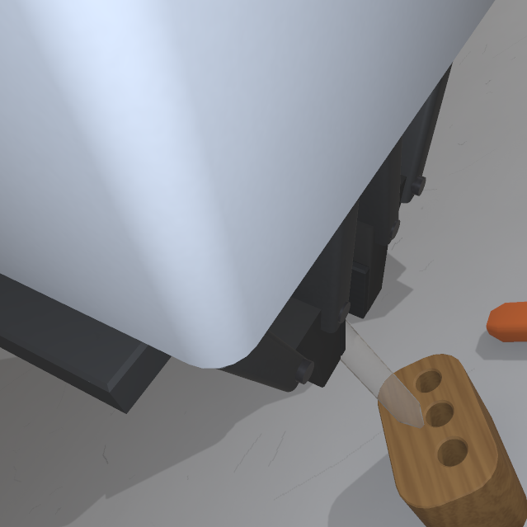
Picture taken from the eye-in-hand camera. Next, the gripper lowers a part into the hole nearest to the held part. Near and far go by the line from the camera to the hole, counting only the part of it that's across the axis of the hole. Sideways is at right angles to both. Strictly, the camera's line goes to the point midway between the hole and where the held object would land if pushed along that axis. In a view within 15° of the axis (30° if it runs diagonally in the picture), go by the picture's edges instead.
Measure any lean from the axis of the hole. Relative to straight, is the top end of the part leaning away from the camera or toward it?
It leans 7 degrees away from the camera.
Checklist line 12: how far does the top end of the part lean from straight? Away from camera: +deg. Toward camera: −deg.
7°
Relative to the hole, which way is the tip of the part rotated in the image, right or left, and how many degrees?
Right, 6 degrees
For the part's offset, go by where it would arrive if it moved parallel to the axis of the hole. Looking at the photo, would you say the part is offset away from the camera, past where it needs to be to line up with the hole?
Yes
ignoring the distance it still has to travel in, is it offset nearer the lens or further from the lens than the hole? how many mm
further from the lens, 1.7 mm
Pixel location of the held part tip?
(421,425)
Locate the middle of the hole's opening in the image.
(451,451)
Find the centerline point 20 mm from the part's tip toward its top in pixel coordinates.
(383,384)
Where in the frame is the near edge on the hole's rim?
(458,462)
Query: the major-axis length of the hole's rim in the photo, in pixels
31
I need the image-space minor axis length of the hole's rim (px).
25
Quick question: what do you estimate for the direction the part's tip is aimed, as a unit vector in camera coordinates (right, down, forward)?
[0.59, 0.66, 0.47]
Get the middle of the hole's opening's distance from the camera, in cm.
17.9 cm
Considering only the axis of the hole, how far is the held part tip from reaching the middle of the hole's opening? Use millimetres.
15.4 mm
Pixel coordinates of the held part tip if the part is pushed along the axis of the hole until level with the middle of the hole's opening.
(440,453)
